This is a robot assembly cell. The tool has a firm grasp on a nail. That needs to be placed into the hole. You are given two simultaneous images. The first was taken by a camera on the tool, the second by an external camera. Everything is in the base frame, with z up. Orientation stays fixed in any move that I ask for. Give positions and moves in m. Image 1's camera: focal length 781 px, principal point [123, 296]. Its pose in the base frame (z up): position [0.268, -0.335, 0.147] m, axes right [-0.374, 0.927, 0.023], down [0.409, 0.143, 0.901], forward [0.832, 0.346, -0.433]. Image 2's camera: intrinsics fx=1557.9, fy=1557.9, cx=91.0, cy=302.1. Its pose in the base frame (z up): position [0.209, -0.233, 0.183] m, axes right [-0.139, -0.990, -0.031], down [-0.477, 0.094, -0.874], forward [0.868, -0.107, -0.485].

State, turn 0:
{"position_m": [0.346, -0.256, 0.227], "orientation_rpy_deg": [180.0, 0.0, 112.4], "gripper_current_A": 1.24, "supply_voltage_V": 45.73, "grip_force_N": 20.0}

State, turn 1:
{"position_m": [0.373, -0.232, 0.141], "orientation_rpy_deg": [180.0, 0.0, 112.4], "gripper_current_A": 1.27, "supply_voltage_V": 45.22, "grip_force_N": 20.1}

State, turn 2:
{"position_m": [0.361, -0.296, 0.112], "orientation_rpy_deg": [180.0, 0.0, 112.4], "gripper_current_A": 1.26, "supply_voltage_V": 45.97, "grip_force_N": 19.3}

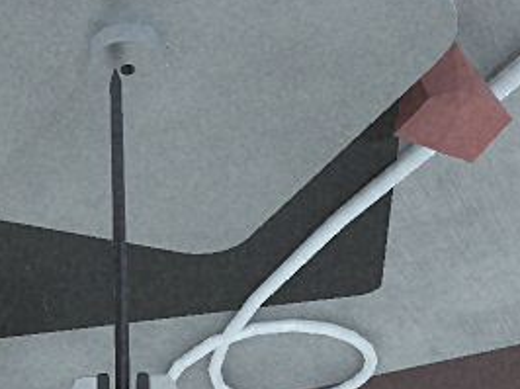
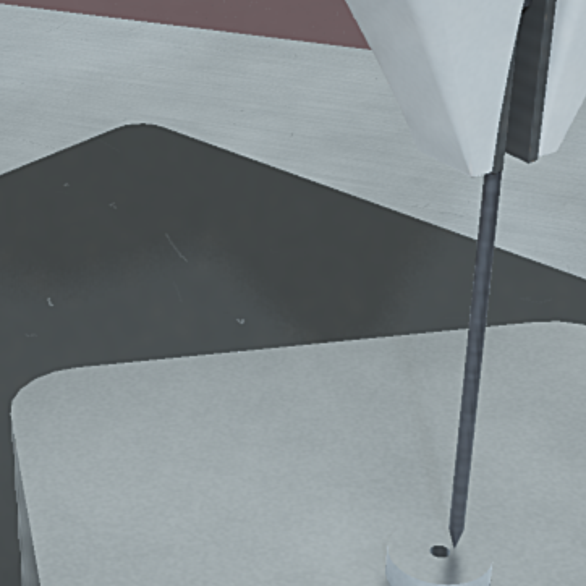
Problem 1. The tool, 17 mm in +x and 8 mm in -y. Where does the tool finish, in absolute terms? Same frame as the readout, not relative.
[0.378, -0.304, 0.112]
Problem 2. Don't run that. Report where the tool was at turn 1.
[0.373, -0.232, 0.141]
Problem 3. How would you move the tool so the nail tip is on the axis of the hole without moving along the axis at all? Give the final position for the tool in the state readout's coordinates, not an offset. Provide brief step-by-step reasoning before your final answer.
Now at [0.361, -0.296, 0.112]
Move by [0.000, 0.002, 0.000]
x: 0.361 + 0.000 = 0.361
y: -0.296 + 0.002 = -0.294
z: 0.112 + 0.000 = 0.112
Answer: [0.361, -0.294, 0.112]
